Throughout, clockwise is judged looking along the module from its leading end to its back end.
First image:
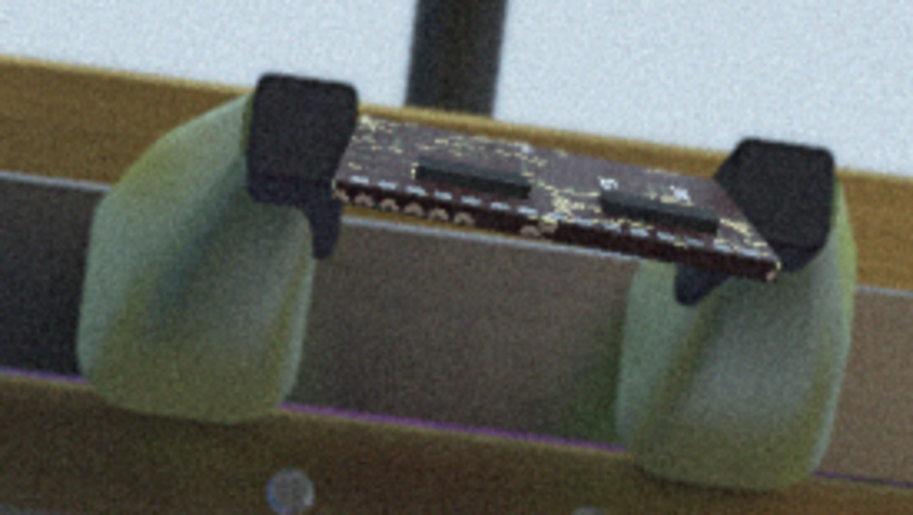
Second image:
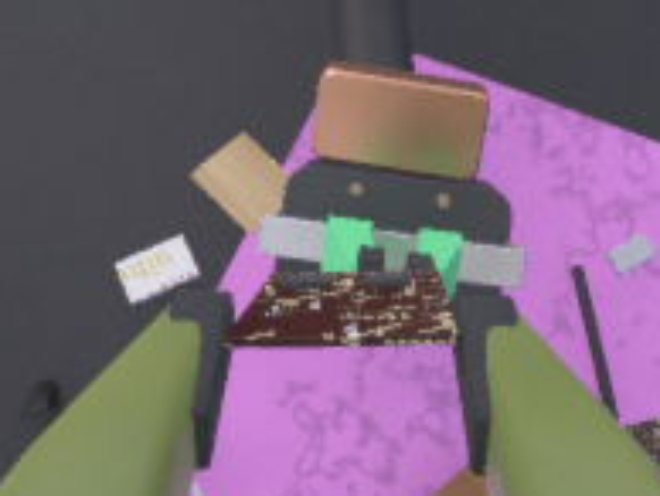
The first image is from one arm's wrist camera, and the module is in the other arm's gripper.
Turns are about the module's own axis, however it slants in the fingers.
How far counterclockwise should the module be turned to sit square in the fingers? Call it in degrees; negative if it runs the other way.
3

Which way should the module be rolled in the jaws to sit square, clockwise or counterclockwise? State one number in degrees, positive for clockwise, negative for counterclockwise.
-3

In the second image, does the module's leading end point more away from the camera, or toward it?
Away
